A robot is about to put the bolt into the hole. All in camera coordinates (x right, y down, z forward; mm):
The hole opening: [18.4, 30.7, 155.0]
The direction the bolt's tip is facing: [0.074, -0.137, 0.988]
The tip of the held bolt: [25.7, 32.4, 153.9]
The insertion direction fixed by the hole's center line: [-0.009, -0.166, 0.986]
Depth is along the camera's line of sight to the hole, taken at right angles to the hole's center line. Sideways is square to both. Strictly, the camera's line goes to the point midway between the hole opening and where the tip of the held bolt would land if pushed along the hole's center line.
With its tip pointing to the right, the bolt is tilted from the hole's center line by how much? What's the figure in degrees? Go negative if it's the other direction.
3.8
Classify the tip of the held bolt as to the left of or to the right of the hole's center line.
Right
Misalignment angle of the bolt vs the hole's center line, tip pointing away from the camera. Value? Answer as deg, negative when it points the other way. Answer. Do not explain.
3.4
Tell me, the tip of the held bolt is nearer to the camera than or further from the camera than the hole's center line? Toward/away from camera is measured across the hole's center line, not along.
Further
